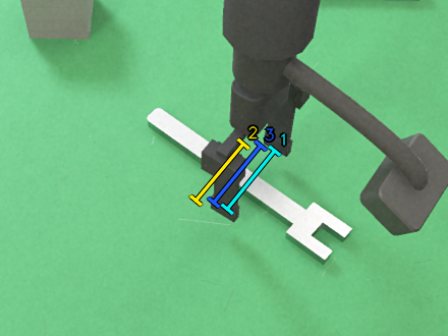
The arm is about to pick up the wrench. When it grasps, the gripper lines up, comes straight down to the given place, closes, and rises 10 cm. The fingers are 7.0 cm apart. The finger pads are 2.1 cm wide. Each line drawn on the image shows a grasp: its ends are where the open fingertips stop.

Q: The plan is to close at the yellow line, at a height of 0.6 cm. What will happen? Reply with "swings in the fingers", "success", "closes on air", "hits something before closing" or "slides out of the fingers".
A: success
